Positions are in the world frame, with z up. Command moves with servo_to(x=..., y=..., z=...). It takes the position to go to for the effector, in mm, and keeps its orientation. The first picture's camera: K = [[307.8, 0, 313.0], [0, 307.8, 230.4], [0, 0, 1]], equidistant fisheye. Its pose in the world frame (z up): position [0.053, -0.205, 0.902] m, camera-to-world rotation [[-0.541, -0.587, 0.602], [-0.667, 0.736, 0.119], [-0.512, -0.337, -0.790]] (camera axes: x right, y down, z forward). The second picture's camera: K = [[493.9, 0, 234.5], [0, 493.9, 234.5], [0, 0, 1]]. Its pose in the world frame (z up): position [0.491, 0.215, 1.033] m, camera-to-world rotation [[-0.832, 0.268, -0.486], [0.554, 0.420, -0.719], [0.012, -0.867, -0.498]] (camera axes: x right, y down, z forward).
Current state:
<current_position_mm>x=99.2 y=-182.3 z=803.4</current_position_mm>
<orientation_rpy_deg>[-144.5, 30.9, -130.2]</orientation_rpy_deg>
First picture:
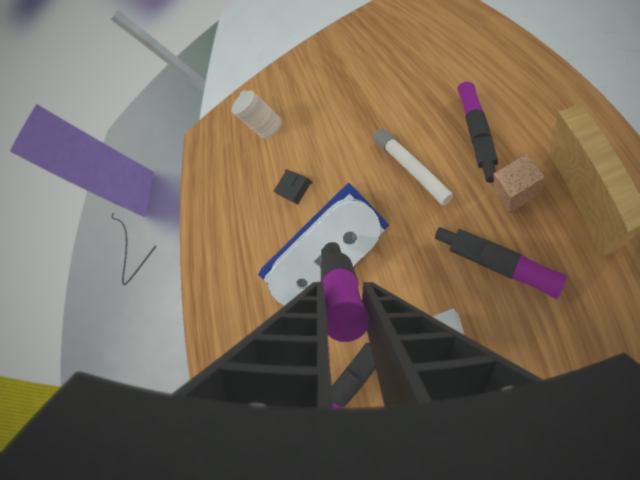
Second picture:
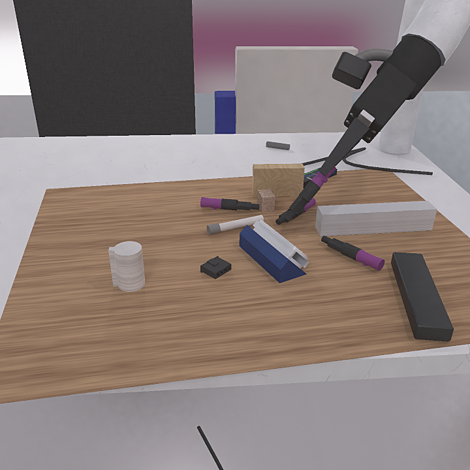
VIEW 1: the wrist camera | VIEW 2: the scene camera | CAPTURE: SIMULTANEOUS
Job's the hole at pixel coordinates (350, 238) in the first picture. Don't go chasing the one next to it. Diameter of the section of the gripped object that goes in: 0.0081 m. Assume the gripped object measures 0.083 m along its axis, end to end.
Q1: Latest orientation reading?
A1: [-144.5, 30.9, -130.2]
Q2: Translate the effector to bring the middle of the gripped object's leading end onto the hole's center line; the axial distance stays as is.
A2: servo_to(x=93.0, y=-190.7, z=797.7)
